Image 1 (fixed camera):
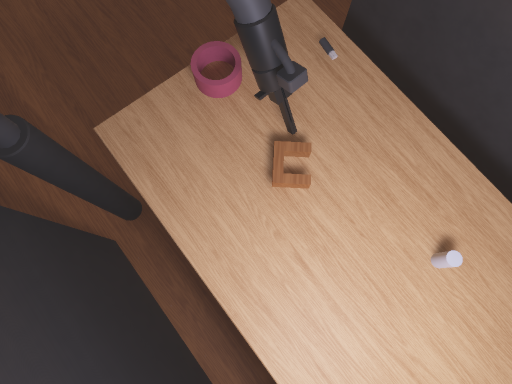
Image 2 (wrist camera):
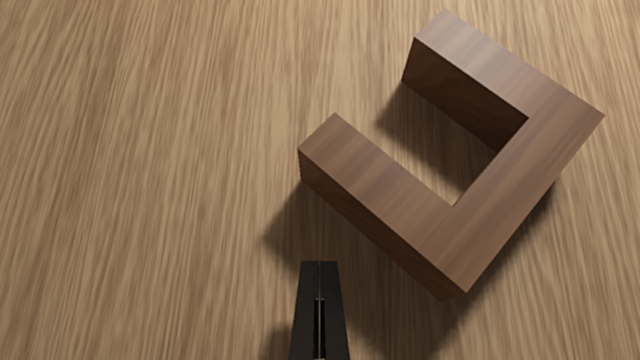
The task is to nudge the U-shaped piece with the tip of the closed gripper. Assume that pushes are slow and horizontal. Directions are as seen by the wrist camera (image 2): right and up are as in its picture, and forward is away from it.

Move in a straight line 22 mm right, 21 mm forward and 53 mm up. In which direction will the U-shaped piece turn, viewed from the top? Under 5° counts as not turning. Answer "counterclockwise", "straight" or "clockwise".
clockwise
